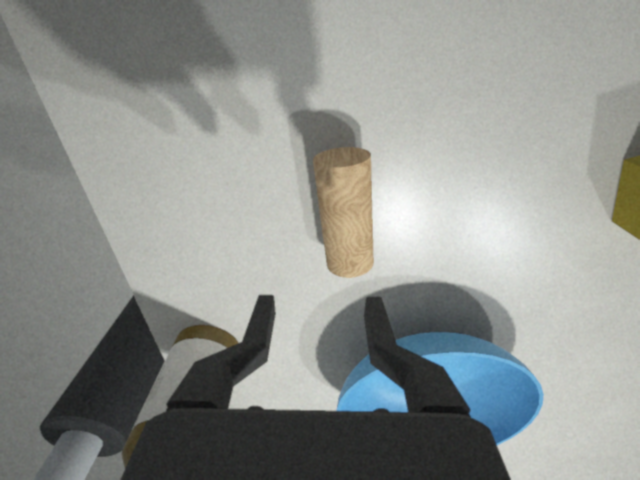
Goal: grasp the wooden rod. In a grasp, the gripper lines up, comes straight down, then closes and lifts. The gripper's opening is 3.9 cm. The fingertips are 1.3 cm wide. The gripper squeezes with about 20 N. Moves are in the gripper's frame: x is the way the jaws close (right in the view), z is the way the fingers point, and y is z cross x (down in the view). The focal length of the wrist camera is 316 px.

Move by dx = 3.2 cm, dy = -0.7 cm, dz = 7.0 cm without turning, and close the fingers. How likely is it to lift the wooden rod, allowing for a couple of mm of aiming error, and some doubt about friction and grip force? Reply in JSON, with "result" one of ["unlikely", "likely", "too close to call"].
{"result": "unlikely"}
